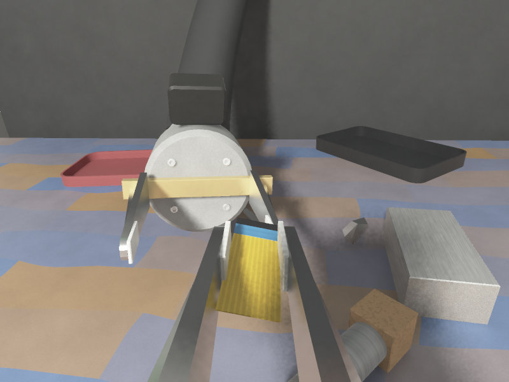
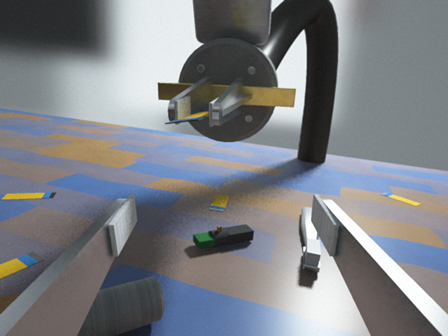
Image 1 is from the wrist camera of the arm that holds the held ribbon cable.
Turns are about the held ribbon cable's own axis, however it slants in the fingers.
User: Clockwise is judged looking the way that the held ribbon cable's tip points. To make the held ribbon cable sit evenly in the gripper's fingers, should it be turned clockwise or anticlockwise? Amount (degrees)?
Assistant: anticlockwise, 10 degrees

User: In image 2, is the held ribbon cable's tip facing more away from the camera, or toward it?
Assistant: toward
